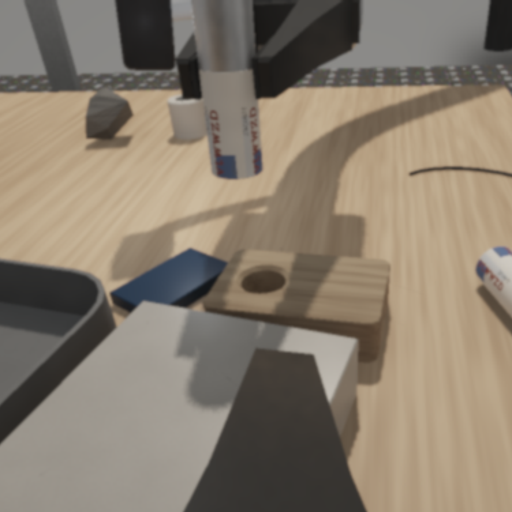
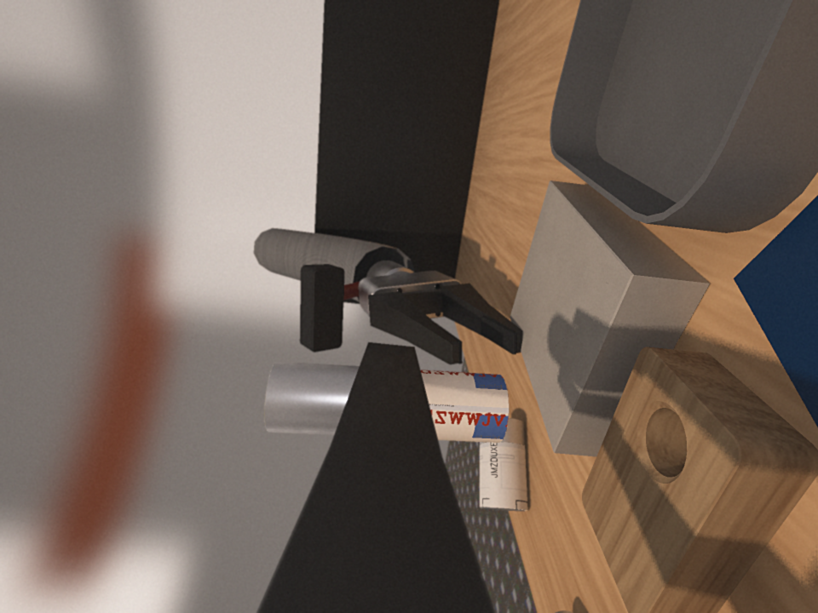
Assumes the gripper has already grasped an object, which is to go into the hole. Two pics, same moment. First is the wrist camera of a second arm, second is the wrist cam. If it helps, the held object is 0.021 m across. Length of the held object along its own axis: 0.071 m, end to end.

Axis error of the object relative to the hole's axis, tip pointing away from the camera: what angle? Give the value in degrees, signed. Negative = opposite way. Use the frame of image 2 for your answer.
1.3

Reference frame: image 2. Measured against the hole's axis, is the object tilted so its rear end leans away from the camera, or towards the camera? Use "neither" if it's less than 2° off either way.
neither

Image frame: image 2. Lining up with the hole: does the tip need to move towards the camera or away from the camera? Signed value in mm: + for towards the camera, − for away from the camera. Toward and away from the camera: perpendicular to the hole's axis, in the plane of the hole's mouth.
-1.5

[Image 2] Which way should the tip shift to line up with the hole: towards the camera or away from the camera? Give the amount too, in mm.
away, 1.5 mm

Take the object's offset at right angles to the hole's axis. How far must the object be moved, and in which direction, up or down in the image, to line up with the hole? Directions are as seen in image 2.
5.6 mm down

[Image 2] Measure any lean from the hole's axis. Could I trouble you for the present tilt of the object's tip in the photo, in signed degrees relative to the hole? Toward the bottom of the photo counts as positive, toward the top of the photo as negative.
-2.4°
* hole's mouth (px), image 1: (263, 278)
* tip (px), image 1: (237, 171)
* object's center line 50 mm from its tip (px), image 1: (224, 33)
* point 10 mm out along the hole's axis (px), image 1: (261, 260)
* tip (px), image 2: (499, 407)
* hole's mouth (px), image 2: (659, 441)
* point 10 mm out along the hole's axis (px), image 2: (629, 438)
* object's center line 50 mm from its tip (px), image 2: (339, 399)
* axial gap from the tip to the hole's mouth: 53.1 mm
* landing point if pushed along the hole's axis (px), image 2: (662, 423)
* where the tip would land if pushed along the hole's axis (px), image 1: (250, 280)

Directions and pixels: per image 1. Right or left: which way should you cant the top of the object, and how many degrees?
Left, 1.8 degrees

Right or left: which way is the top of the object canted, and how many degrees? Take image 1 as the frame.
Right, 1.8 degrees
